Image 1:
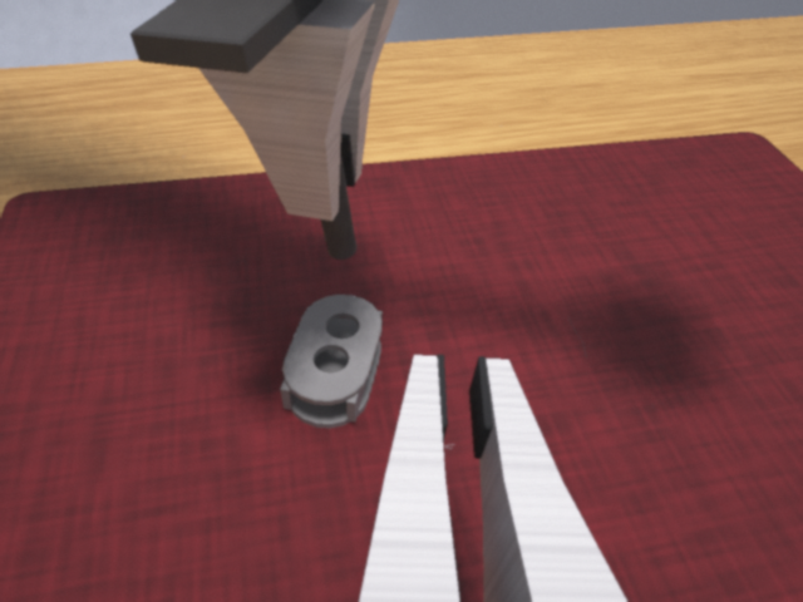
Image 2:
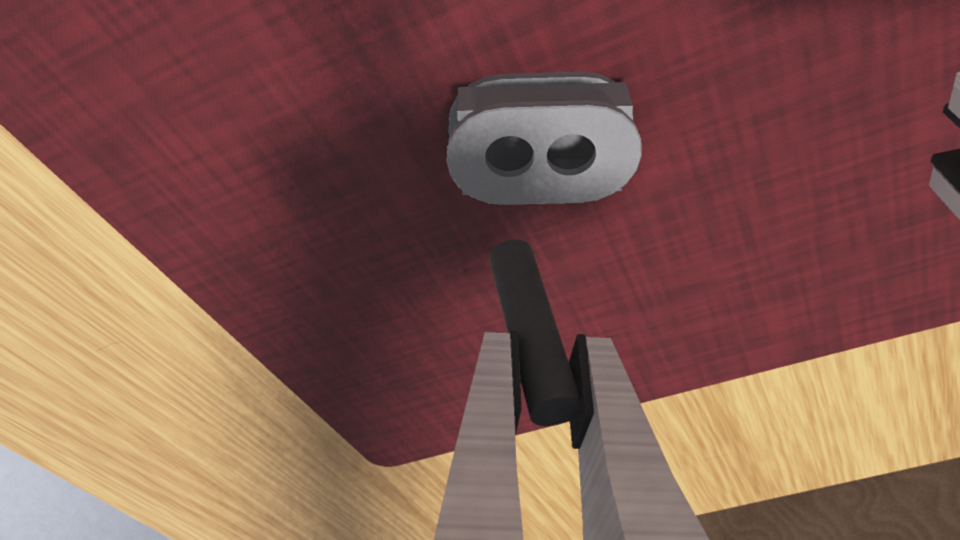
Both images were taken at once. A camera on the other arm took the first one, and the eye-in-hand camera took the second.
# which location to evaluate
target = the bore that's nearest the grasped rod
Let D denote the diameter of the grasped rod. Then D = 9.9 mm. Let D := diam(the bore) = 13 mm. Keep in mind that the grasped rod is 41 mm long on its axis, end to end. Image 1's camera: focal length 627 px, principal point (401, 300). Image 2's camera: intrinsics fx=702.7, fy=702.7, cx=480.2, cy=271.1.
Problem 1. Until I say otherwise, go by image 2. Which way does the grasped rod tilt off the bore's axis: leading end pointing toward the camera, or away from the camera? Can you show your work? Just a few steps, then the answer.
If it were straight, the grasped rod would be seen about 43° from end-on
It's seen about 48° from end-on
Its rear end leans 48 - 43 = 5° away from the camera, so its leading end points toward the camera
Answer: toward
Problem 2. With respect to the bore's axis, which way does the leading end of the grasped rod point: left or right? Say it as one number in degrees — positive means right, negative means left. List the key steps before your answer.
Leading end at (510, 255)
30 mm back along its center line: (542, 365)
If it were straight, that would be at (516, 361)
The difference has a component of 26.6 px right
At about 5.18 px/mm, that's 26.6 / 5.18 = 5.1 mm
Its rear end leans asin(5.1 / 30) = 10° that way, so its leading end points left
Answer: -10
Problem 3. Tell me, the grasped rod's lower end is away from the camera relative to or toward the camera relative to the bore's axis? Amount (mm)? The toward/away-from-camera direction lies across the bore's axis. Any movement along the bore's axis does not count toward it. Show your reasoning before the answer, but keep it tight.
Image 2: leading end at (510, 255), bore at (509, 157)
Image 1: leading end at (342, 248), bore at (342, 325)
Let g be the gap along the axis, d the offset away from image 2's camera, and s the offset to the right in image 2
s ≈ -0.9 mm
In image 2 it looks 21.6 mm out along the axis: 0.57 g + 0.82 d = 21.6
In image 1 it looks 0.7 mm across the axis (right is positive): -0.97 d - 0.24 s = 0.7
Solving: g = 38.6 mm, d = -0.5 mm
Answer: toward, 0.5 mm
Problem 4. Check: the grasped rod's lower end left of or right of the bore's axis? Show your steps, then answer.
Leading end at (510, 255), bore at (509, 157)
Gap along the axis ≈ 38.5 mm
Pushed straight in, it lands at (506, 155)
Its miss has a component of 3.6 px left
Scale that way ≈ 3.82 px/mm
Offset = 3.6 / 3.82 = 0.9 mm
Answer: left
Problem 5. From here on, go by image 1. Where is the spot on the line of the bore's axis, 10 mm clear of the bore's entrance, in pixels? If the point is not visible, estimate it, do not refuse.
(342, 307)
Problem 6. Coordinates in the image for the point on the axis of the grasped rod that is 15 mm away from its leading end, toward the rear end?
(336, 218)
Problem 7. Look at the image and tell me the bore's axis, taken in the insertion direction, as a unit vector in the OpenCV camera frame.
[-0.05, 0.69, 0.72]
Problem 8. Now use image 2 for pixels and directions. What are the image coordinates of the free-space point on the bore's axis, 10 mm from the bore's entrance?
(510, 180)
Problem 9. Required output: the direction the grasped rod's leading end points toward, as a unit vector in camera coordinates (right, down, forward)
[-0.18, -0.73, 0.66]
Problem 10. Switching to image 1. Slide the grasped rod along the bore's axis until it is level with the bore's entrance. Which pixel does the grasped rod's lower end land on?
(344, 324)
